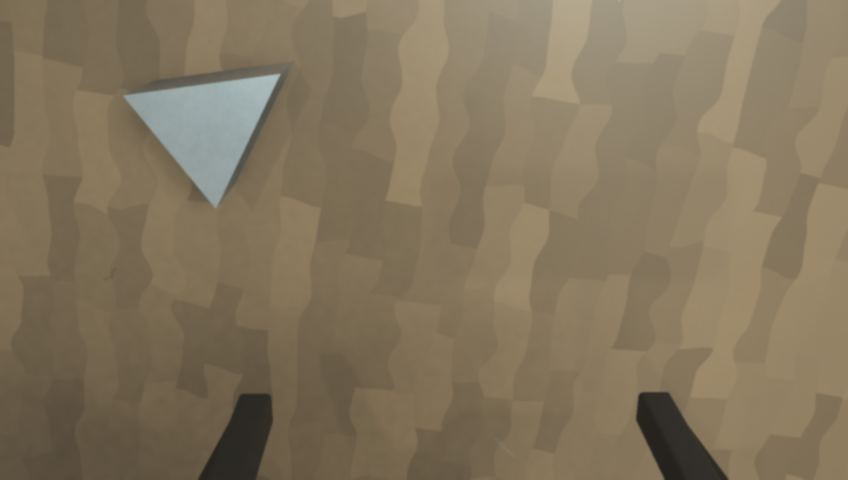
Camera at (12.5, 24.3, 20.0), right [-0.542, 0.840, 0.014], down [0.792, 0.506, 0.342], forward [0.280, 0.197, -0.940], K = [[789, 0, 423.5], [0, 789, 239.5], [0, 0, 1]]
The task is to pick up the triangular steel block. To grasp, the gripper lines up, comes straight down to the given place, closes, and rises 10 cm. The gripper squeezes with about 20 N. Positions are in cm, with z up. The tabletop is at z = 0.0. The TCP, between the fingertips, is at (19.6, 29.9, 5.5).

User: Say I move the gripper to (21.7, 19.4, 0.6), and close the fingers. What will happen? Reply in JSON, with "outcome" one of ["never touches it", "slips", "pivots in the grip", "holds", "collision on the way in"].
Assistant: {"outcome": "collision on the way in"}

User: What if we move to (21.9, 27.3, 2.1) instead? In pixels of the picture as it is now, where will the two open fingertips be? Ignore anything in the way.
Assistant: (161, 352) and (464, 351)
